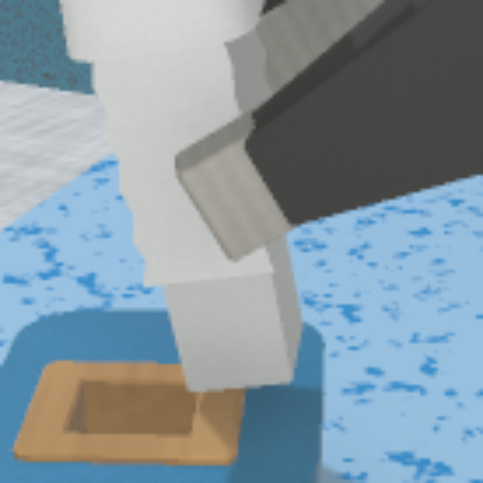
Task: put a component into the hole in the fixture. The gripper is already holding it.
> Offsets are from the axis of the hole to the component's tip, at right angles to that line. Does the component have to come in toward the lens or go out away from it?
in

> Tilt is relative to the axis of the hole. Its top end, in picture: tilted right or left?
left

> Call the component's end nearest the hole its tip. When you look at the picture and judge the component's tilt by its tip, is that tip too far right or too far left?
The tip is too far right.

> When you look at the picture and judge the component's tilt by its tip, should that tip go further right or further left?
The tip should go further left.

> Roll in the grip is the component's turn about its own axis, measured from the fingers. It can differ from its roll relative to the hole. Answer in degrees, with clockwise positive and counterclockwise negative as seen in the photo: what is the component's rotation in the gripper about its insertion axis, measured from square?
+14°

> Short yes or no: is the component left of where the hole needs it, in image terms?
No

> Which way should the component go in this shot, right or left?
It should go left.

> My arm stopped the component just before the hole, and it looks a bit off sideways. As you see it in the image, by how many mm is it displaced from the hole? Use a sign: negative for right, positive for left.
-12.1 mm

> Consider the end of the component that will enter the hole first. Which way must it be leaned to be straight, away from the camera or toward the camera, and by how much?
Toward the camera, 6°
